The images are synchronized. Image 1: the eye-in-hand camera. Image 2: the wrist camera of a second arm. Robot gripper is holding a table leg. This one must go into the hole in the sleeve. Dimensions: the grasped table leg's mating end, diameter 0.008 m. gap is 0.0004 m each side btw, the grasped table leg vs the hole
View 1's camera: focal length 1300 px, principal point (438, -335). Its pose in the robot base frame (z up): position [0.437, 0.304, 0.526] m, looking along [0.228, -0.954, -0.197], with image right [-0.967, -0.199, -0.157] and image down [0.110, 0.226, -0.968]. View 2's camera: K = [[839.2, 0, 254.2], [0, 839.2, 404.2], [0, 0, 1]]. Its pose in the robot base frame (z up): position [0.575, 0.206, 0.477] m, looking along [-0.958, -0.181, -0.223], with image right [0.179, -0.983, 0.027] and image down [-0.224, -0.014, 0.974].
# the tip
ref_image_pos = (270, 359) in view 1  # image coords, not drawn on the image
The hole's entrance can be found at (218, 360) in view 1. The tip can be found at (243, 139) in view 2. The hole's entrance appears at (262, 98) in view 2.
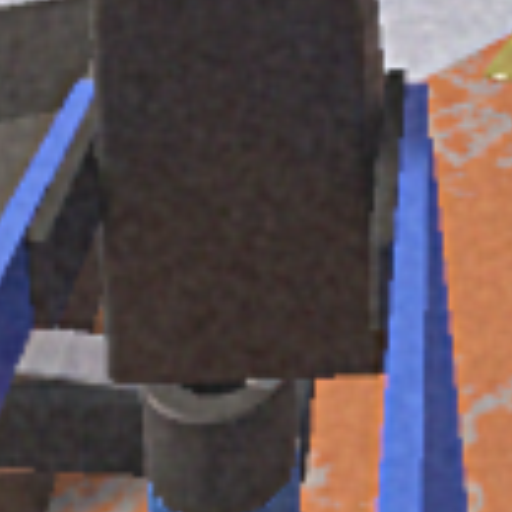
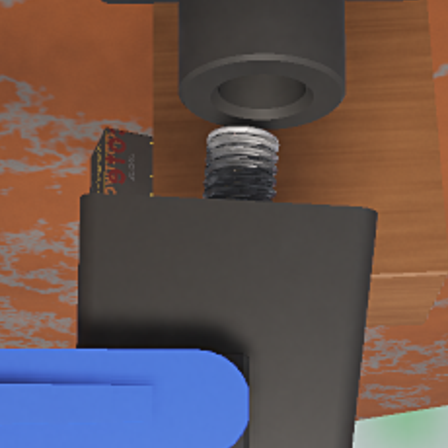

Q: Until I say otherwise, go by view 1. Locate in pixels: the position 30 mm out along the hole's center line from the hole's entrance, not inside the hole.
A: (206, 113)

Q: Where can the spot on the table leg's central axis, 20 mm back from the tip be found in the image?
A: (259, 204)

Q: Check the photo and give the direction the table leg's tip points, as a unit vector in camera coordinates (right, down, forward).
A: [0.02, 0.96, 0.29]

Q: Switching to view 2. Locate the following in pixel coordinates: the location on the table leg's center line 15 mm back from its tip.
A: (233, 276)

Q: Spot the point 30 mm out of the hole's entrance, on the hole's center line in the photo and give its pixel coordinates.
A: (264, 395)

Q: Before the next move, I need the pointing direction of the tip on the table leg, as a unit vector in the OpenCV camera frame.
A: [0.07, -0.99, 0.09]

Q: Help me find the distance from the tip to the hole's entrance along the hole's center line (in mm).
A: 1.8

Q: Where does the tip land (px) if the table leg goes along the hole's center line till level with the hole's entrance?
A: (243, 122)

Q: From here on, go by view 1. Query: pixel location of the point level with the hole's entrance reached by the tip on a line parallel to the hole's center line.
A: (270, 374)

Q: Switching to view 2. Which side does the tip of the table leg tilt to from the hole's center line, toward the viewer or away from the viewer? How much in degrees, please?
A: 1° away

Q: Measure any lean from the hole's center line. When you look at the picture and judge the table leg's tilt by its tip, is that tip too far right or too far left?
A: The tip is too far right.

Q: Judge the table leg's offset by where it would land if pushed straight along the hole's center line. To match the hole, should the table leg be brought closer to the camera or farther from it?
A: Closer

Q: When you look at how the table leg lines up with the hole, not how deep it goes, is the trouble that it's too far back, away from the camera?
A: Yes

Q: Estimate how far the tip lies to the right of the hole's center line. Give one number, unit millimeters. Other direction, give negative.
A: -2.0
